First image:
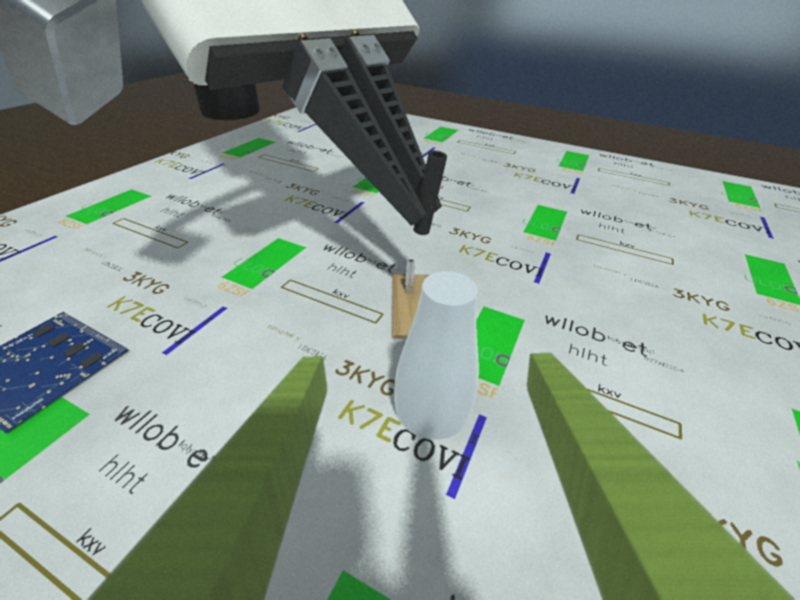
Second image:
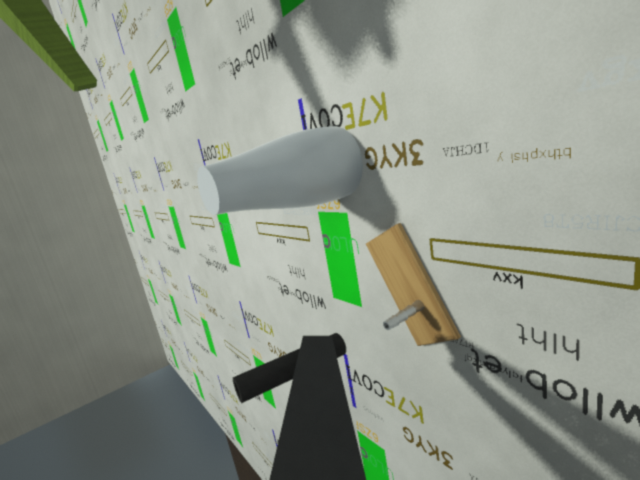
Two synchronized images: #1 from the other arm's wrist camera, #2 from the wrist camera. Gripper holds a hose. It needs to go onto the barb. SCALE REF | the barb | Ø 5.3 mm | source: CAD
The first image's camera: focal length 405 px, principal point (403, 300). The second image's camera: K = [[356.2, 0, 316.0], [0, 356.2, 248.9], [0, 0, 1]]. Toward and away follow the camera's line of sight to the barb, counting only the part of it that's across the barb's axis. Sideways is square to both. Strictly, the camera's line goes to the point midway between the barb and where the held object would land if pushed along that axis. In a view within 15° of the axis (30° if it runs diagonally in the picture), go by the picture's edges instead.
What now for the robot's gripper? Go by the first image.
Swing the hose's tail end 6.3° to the left and 4.6° away from the viewer, pivoting on its leading end. Shift the hose 4.7 mm to the left and 2.7 mm away from the viewer. Then slide it straight on.
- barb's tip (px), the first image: (411, 260)
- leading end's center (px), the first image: (421, 230)
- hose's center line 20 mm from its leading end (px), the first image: (428, 199)
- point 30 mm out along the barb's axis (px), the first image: (414, 215)
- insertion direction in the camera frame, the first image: [-0.04, 0.77, 0.64]
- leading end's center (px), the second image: (340, 343)
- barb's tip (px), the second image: (386, 325)
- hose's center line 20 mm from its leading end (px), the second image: (297, 362)
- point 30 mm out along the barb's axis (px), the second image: (335, 357)
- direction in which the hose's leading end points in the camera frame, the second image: [0.85, -0.25, 0.46]
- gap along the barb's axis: 22.4 mm
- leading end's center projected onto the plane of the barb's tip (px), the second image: (377, 321)
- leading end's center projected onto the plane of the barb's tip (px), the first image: (418, 263)
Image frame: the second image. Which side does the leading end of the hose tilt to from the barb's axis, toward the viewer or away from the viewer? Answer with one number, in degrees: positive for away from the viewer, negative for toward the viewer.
-5.0
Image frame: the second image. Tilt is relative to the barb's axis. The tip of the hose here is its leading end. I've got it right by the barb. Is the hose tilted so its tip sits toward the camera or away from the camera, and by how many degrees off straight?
Tip toward the camera, 5.0°
